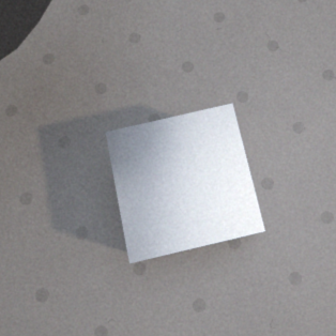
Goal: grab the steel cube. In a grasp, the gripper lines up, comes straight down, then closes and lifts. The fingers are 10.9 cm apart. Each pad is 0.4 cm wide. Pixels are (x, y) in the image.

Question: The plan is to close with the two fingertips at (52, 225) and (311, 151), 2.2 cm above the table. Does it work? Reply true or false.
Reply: true
